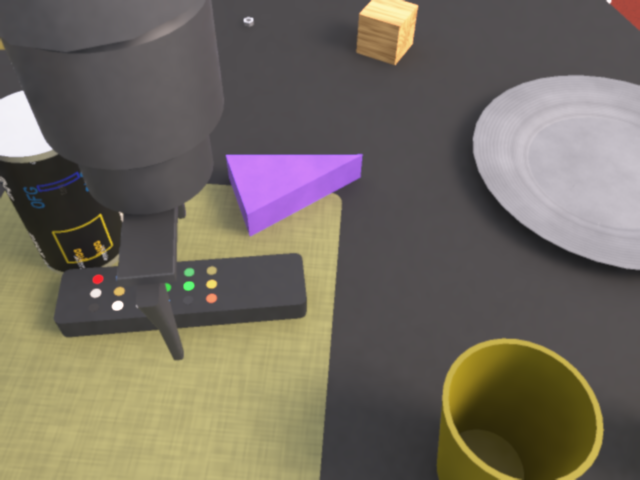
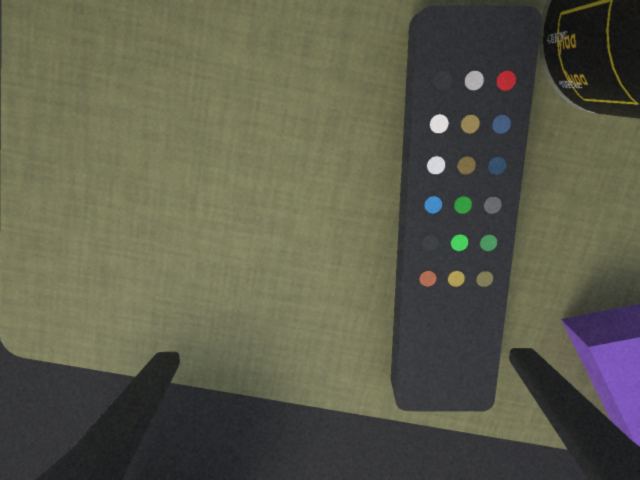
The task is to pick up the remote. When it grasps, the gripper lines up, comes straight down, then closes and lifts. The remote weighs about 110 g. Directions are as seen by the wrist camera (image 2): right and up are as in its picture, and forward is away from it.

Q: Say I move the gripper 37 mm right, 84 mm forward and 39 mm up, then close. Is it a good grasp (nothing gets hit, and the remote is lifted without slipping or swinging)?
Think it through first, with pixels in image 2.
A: Open fingertips: [315, 226] and [522, 223]
Their height above the table: 5 mm
Way in: clear.
The fingers overlap it by 14 mm from their tips.
Width at the pads: 45 mm
Once gripped, the pads press on it head-on.
Weight: about 110 g
Center of mass: [454, 227], 1 mm horizontally from the middle of where it's gripped
The pads can hold that.
Answer: Yes

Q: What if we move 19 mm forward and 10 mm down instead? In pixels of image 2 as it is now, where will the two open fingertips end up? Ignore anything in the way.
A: [196, 378] and [487, 375]

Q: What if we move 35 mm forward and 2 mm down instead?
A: [207, 339] and [471, 336]
